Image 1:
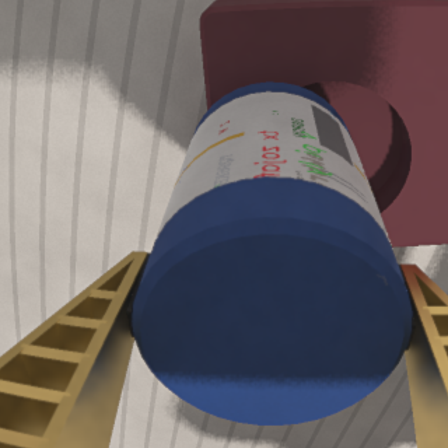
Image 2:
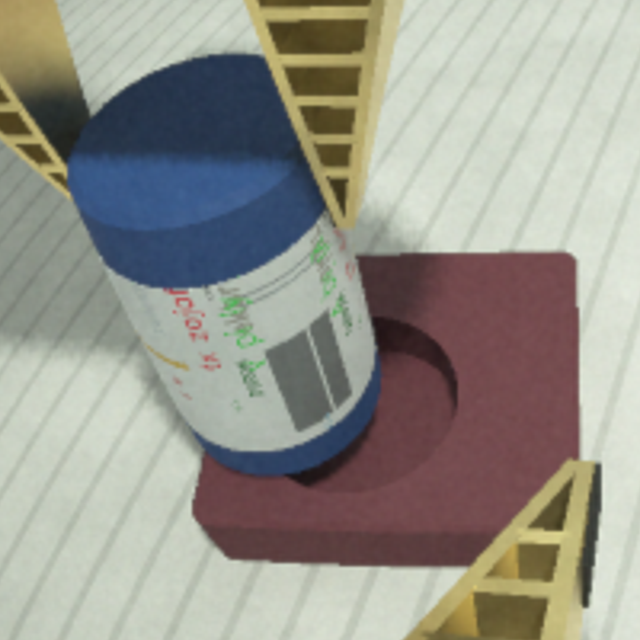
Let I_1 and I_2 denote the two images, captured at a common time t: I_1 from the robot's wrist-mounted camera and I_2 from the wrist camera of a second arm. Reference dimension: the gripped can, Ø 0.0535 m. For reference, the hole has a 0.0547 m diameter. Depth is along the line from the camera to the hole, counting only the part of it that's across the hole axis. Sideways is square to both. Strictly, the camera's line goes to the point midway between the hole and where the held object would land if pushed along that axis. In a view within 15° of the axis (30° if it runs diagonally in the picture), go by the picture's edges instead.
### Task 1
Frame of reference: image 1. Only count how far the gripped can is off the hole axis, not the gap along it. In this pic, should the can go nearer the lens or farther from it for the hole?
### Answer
Farther
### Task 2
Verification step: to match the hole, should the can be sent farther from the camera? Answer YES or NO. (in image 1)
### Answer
YES
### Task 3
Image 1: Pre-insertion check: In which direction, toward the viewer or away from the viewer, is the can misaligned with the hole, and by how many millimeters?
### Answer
Toward the viewer, 2.1 mm
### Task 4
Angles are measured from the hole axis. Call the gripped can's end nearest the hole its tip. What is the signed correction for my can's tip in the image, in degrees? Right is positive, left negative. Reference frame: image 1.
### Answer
1.9°
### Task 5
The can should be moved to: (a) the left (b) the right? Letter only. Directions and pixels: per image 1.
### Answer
b
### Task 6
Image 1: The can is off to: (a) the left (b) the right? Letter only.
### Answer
a
